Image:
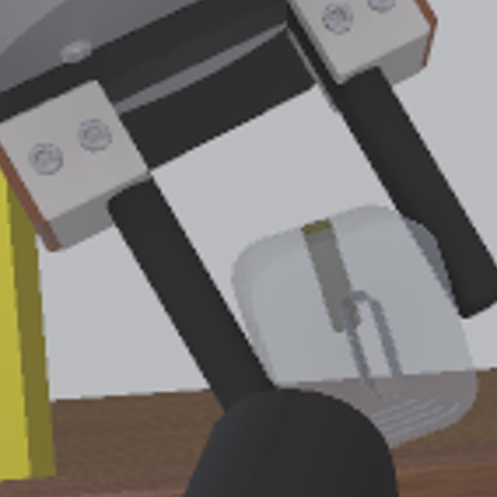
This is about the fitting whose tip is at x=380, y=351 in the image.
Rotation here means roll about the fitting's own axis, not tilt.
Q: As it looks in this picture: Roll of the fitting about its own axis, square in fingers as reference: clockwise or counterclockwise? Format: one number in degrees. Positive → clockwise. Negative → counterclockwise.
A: 10
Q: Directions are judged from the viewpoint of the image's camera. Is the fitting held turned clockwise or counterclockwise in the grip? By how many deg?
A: Clockwise, 10°
